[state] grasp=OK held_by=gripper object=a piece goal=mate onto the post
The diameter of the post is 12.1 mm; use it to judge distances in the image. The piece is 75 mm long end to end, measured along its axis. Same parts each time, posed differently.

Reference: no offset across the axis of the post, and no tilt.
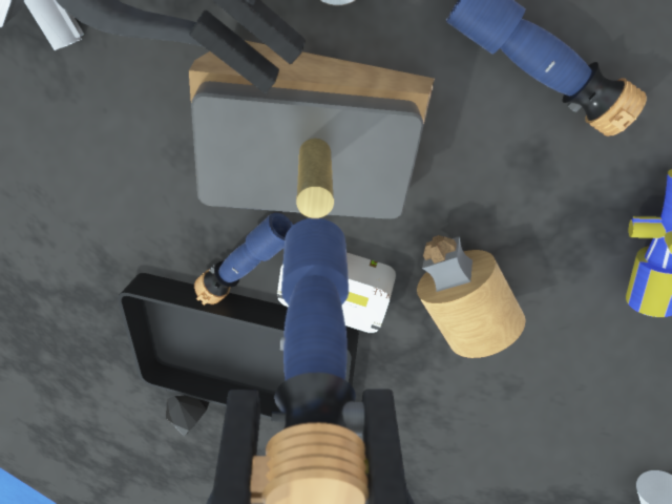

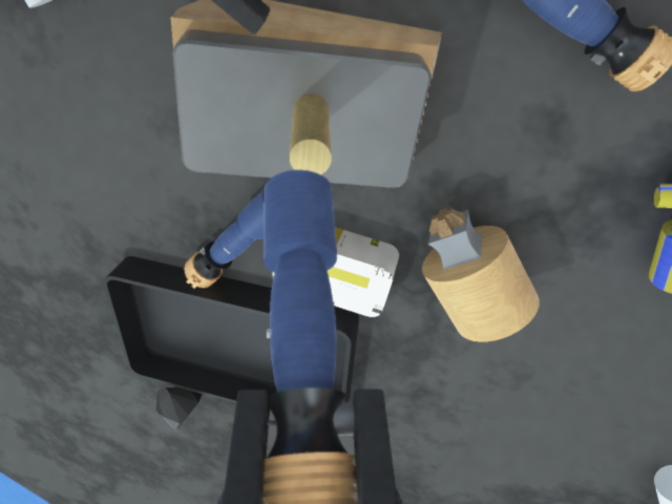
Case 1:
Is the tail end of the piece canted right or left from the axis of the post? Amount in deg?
Right, 3 degrees

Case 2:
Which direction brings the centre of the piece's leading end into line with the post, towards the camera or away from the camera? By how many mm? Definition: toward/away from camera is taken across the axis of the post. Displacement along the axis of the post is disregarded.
Away, 0.3 mm

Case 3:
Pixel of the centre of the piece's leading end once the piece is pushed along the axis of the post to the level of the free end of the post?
(299, 157)

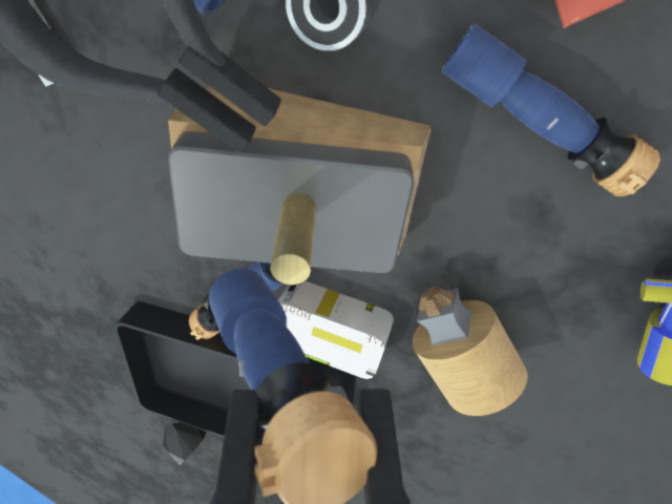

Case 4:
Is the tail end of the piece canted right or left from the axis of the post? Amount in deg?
Right, 19 degrees

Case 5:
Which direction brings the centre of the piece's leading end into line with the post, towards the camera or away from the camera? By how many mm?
Towards, 8.1 mm

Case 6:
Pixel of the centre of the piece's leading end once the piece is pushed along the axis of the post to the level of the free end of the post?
(242, 280)

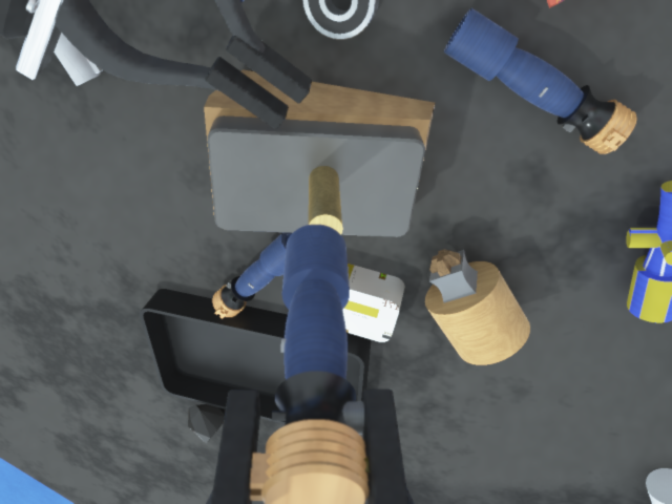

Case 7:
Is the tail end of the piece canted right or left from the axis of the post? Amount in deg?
0 degrees

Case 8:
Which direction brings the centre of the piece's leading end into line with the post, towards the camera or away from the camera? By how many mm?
Away, 11.6 mm

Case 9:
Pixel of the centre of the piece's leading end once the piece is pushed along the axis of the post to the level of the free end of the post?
(316, 201)

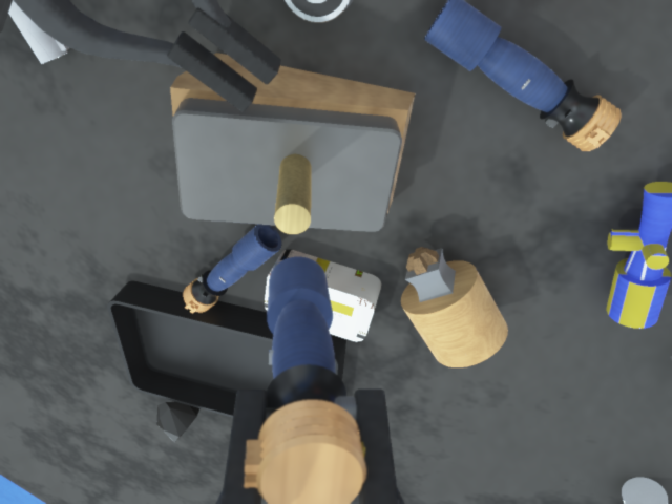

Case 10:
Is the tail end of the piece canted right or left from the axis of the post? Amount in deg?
Right, 3 degrees

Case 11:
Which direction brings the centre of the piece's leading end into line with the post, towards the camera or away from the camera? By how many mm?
Towards, 8.0 mm

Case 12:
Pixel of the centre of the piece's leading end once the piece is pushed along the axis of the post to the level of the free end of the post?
(299, 239)

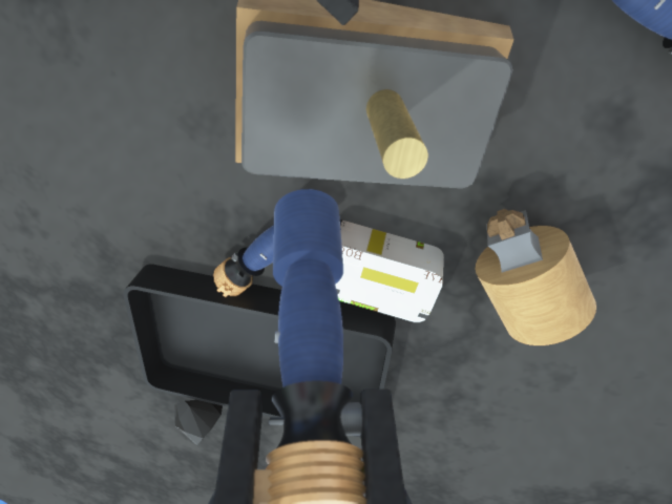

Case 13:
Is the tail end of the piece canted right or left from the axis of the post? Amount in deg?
Left, 4 degrees

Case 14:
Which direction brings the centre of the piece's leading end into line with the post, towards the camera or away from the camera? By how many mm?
Towards, 6.8 mm

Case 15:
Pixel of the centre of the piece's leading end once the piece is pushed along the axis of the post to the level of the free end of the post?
(306, 203)

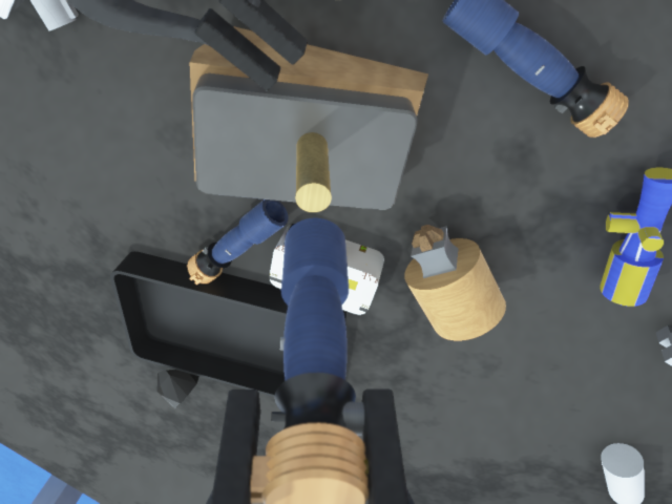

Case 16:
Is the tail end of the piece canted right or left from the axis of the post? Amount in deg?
Left, 1 degree

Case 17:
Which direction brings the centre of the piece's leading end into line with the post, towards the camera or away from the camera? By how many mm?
Away, 4.8 mm

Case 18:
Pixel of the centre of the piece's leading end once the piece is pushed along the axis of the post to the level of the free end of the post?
(313, 186)

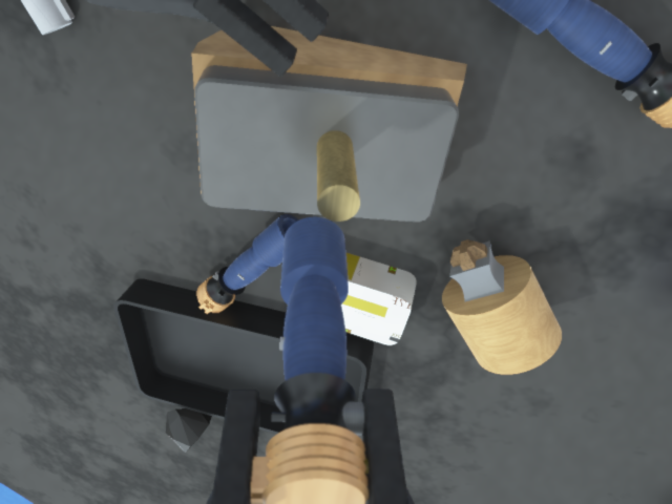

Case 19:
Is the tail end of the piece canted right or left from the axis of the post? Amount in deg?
0 degrees

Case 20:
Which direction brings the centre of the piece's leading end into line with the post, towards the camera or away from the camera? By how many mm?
Towards, 11.6 mm

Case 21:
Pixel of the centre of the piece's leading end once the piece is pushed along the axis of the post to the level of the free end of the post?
(314, 237)
